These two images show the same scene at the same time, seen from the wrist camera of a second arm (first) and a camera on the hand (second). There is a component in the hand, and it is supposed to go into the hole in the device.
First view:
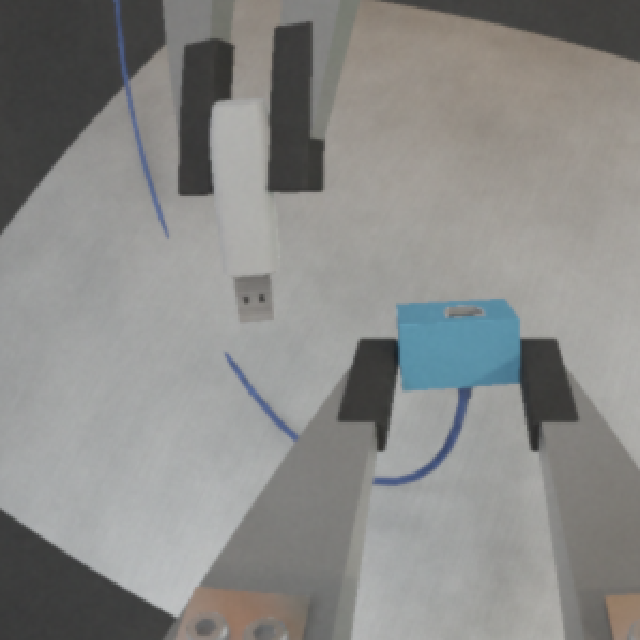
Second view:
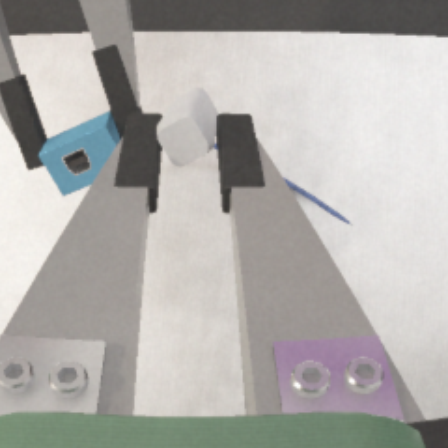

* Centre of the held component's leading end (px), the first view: (257, 315)
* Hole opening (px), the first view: (463, 311)
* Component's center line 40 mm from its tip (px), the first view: (241, 142)
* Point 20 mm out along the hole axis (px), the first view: (461, 227)
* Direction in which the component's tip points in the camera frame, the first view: [-0.03, 0.87, 0.49]
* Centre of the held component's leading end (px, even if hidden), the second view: (198, 104)
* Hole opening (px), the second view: (77, 162)
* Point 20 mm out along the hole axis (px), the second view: (67, 189)
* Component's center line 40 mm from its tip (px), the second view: (186, 133)
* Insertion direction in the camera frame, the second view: [-0.02, -0.38, 0.93]
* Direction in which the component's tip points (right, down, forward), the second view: [0.08, -0.24, 0.97]
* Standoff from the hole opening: 3 mm
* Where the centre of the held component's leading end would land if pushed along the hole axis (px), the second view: (197, 101)
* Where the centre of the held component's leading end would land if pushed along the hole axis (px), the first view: (259, 327)

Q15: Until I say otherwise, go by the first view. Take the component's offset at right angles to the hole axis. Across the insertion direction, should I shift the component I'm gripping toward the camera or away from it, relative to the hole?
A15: I should shift it away from the camera.

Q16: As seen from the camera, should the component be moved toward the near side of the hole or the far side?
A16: far

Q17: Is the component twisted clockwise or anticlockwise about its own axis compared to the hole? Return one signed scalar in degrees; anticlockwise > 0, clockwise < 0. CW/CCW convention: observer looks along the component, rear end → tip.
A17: 6

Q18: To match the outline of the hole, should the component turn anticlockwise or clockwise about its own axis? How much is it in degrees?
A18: Clockwise, 6°

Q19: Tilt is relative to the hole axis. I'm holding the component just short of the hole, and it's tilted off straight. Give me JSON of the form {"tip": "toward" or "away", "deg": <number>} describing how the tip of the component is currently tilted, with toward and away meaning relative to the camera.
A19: {"tip": "away", "deg": 10}

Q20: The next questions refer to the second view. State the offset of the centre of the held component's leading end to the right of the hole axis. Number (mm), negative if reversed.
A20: 36

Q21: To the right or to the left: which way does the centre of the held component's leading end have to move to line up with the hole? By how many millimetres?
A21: Left, 36 mm
